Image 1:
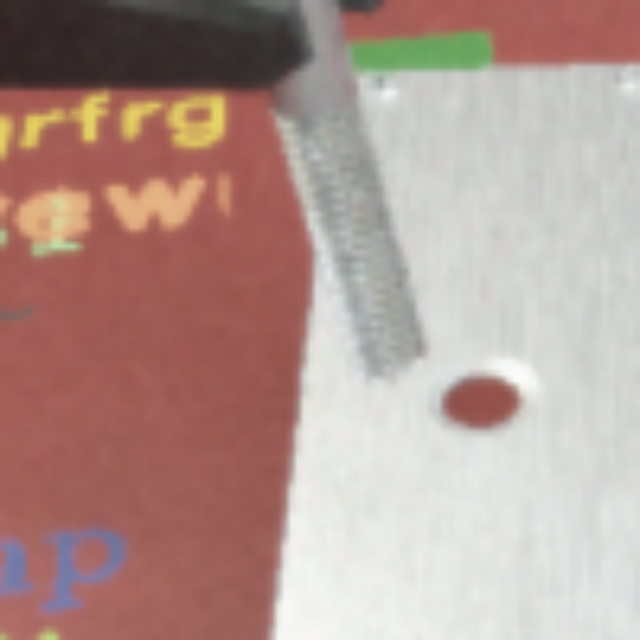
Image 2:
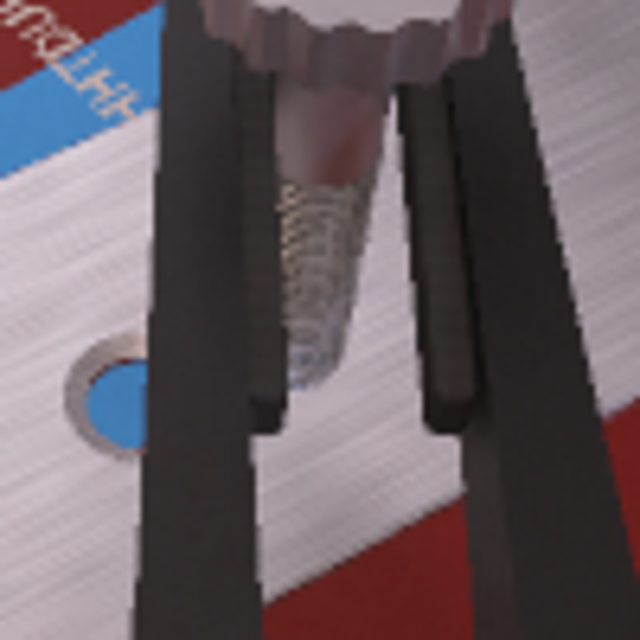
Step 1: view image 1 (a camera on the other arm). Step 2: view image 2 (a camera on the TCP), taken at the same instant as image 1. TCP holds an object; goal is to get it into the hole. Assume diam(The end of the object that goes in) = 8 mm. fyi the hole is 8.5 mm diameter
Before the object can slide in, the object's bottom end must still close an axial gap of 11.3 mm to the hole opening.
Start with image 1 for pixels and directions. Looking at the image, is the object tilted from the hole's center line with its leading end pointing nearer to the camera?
yes
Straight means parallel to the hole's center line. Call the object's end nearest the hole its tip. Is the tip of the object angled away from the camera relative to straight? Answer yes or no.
no
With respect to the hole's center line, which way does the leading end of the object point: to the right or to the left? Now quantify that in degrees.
right, 6°
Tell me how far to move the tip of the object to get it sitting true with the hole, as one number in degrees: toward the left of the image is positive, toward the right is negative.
6°
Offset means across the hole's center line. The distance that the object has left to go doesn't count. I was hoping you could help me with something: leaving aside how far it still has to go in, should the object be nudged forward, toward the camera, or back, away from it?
back
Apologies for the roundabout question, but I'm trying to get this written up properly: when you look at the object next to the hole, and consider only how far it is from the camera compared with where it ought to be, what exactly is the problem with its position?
It's too close to the camera
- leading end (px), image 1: [390, 359]
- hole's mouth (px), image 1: [481, 395]
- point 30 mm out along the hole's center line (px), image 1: [454, 153]
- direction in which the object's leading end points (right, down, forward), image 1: [0.13, 0.75, 0.65]
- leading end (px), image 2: [290, 343]
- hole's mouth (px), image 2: [142, 397]
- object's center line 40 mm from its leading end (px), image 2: [336, 29]
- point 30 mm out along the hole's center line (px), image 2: [163, 137]
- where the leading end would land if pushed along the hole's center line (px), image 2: [276, 433]
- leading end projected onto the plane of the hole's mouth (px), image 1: [403, 444]
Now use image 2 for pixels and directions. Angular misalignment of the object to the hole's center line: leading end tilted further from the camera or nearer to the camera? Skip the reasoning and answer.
further
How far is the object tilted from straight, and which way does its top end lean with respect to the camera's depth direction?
9 degrees, top end toward the camera
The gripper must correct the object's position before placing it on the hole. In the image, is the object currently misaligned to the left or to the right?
To the right
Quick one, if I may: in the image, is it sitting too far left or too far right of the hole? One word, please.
right
